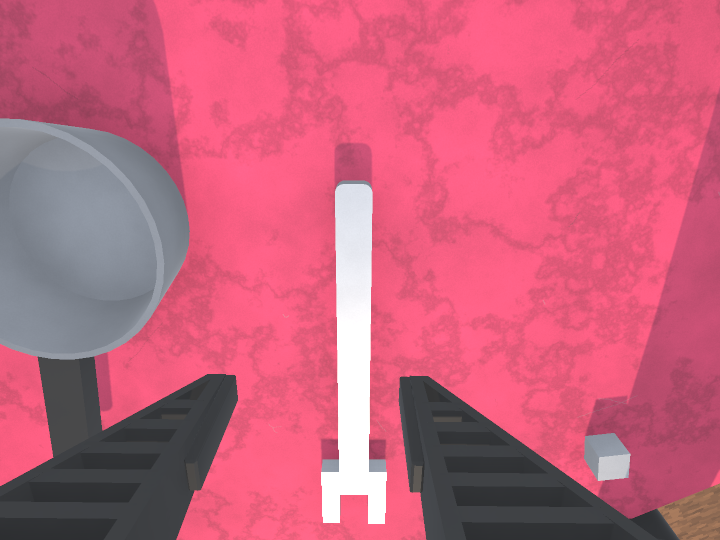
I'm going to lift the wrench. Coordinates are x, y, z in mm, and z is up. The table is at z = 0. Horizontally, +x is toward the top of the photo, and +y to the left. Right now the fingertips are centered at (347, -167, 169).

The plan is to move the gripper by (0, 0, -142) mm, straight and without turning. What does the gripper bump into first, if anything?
Nothing

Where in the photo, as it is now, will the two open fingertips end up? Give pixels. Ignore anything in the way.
(304, 232) and (378, 233)

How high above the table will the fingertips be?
27 mm

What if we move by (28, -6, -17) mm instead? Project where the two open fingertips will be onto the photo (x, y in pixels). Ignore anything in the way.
(265, 256) and (418, 258)
